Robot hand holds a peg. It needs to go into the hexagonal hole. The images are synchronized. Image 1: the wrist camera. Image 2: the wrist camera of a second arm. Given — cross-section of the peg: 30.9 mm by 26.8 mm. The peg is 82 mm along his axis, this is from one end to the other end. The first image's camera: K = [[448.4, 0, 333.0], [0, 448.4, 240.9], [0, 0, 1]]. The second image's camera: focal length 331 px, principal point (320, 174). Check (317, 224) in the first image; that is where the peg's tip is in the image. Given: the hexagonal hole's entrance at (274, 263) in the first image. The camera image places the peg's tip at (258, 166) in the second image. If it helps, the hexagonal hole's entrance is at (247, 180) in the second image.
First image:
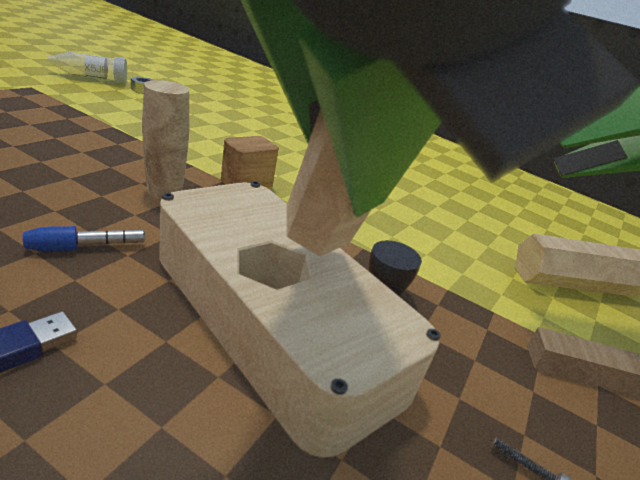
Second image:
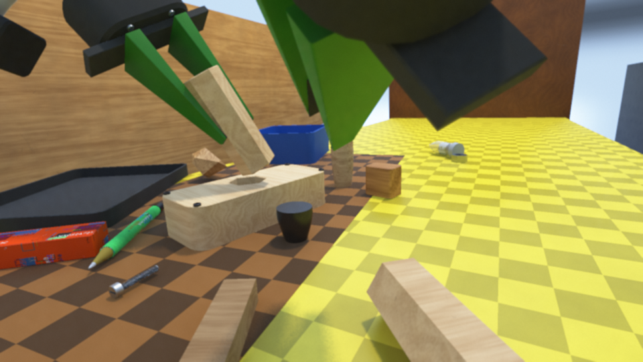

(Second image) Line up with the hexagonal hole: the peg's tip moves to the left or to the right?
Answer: left
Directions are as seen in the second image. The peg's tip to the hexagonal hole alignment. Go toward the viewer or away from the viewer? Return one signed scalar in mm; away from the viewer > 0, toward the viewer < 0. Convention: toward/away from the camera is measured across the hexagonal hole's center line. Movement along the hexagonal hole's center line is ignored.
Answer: 16
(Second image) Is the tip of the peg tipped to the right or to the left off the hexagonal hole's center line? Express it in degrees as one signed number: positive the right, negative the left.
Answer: 27.3
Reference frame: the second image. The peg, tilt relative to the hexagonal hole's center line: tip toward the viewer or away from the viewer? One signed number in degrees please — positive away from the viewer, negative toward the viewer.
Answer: 3.6
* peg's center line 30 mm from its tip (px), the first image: (338, 182)
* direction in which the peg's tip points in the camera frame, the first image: [-0.28, 0.48, 0.83]
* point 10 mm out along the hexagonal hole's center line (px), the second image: (246, 168)
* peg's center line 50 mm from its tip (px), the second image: (223, 112)
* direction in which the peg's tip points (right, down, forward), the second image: [0.47, 0.81, 0.35]
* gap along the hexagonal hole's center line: 15 mm
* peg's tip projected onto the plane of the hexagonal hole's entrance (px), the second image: (260, 183)
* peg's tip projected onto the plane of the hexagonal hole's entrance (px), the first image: (311, 253)
